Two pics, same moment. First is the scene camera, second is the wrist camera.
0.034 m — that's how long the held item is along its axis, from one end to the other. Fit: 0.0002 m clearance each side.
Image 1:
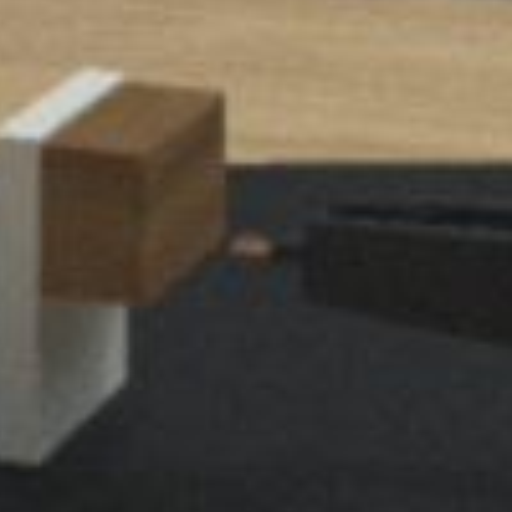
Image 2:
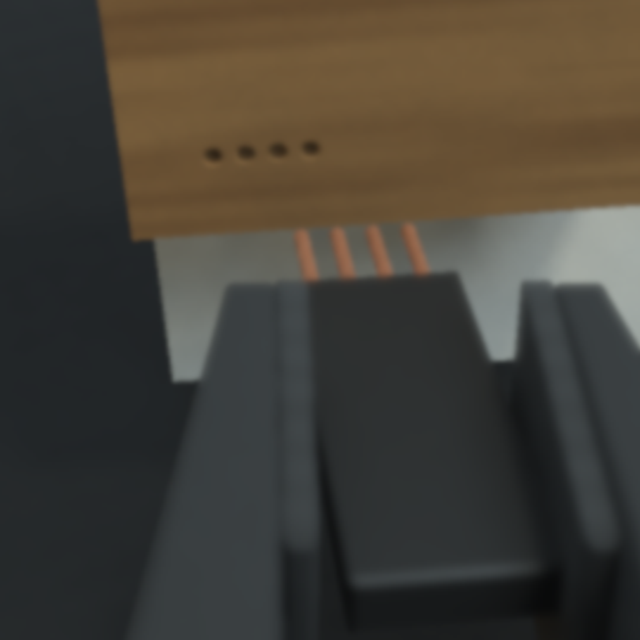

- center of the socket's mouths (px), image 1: (164, 251)
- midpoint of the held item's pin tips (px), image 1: (234, 245)
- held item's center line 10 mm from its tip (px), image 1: (287, 247)
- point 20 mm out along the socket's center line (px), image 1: (266, 264)
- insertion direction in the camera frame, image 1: [-0.94, -0.07, 0.32]
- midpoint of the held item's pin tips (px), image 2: (354, 232)
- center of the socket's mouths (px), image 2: (261, 153)
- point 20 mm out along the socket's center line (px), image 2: (262, 322)
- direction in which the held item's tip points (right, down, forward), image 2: [-0.10, -0.37, 0.92]
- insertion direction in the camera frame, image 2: [0.00, -0.43, 0.91]
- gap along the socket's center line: 12 mm
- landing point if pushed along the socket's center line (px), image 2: (345, 142)
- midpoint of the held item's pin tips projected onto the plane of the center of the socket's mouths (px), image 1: (176, 239)

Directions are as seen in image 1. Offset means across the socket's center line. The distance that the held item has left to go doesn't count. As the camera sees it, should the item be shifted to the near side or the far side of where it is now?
the near side

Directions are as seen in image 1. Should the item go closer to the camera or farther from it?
Closer

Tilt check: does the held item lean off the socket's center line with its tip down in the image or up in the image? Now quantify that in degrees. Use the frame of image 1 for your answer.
down, 5°

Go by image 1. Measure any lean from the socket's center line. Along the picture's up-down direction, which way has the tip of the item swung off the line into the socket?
Downward

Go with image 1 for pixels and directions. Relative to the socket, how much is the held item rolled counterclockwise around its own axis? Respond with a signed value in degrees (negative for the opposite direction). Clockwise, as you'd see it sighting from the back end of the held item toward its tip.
-5

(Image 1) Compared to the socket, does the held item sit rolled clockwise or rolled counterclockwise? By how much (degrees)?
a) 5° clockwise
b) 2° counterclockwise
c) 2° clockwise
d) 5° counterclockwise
a

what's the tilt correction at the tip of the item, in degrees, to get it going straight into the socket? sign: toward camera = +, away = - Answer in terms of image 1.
-5°

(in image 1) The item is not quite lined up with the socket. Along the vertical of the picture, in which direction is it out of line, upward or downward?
Upward

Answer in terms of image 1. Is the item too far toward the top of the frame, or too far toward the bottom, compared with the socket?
Too far toward the top

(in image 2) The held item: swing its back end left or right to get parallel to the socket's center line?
left

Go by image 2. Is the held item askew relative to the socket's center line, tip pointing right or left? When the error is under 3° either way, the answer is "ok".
left
